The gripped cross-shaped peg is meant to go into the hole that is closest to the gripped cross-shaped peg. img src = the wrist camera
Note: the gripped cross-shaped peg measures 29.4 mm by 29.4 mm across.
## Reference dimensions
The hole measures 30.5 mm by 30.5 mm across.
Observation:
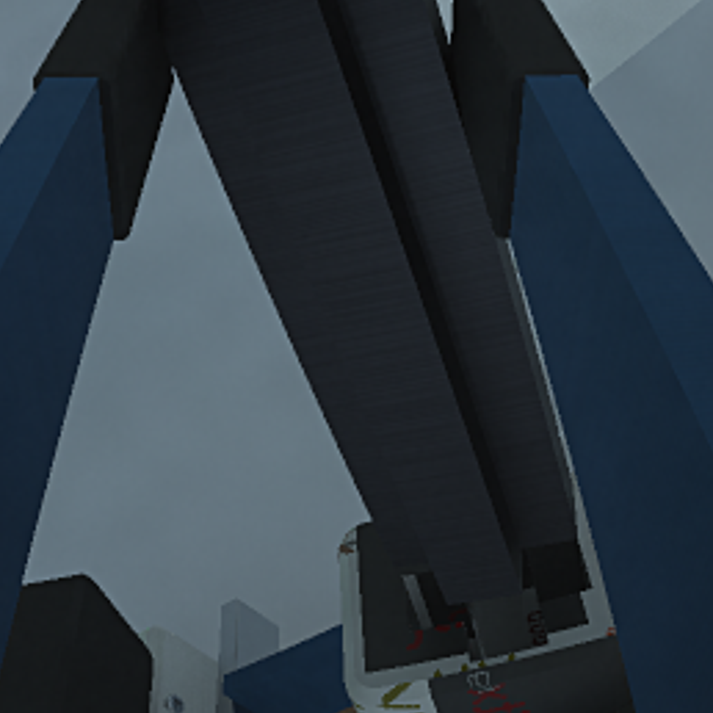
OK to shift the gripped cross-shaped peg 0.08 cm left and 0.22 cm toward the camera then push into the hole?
No. Tilt the gripped cross-shaped peg's rear end 3° right, pivoting on its tip. Twist it 9° counterclockwise, as seen from its rear end. Then make that move, and guide it straight in.

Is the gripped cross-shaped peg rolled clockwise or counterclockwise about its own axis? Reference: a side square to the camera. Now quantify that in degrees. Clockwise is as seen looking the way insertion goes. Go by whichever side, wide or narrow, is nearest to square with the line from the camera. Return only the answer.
Clockwise, 14°

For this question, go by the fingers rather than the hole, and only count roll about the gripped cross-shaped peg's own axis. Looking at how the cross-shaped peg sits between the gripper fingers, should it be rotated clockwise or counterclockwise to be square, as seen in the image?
Counterclockwise
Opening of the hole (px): (495,584)
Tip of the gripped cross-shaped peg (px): (486,531)
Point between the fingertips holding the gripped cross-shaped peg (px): (311,22)
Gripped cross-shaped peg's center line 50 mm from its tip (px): (404,304)
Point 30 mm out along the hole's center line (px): (463,465)
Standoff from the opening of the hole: 1.15 cm
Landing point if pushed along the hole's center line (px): (497,573)
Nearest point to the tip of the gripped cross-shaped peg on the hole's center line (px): (484,542)
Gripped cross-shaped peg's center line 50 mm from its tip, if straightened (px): (421,292)
